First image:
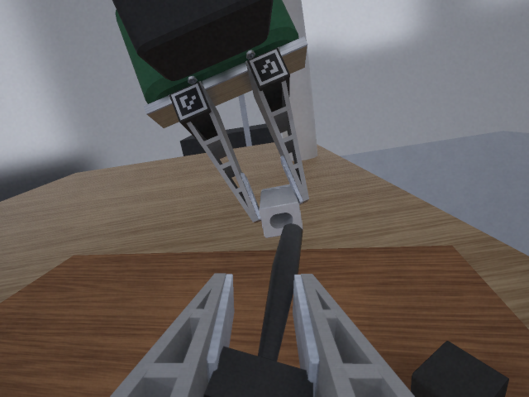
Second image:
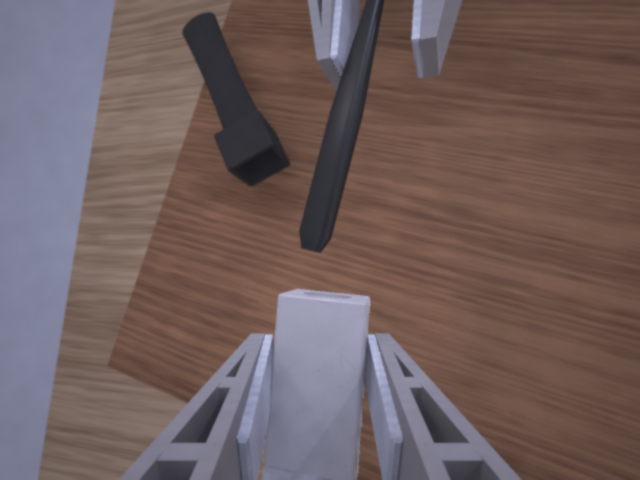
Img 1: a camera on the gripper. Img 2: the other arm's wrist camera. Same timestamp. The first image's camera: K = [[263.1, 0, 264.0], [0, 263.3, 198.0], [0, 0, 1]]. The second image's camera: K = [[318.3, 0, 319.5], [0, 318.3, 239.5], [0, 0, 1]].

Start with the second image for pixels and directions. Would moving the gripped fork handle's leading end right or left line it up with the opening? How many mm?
right, 5 mm
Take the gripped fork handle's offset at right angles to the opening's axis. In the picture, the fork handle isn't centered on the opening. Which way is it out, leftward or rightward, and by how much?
Leftward, 5 mm
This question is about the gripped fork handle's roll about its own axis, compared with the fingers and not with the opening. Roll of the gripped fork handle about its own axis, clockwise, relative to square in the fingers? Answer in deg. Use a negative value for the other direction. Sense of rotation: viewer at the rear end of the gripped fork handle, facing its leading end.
9.0
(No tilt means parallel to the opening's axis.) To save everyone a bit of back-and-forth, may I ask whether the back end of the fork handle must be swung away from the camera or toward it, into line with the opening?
Away
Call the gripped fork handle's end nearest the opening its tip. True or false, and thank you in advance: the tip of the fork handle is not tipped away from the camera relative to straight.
False
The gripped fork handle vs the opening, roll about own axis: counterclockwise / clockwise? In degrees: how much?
clockwise, 20.5°
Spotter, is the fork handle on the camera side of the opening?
No
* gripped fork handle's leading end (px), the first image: (293, 226)
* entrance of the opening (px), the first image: (281, 220)
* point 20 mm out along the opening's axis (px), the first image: (283, 237)
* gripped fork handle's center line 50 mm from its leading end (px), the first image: (279, 298)
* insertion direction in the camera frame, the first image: [0.01, -0.26, 0.97]
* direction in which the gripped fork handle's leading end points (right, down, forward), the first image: [0.18, -0.29, 0.94]
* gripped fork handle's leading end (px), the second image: (310, 250)
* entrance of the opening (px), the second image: (327, 295)
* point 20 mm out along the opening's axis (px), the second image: (333, 212)
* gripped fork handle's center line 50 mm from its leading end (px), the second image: (361, 55)
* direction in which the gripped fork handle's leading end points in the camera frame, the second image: [-0.25, 0.97, -0.03]
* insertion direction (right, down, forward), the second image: [-0.08, 0.99, -0.06]
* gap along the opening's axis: 10 mm
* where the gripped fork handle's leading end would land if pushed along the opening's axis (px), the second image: (307, 293)
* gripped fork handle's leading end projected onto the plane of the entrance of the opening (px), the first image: (291, 219)
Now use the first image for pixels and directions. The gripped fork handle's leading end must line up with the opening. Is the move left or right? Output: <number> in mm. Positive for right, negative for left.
-5
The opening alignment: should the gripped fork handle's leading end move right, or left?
left
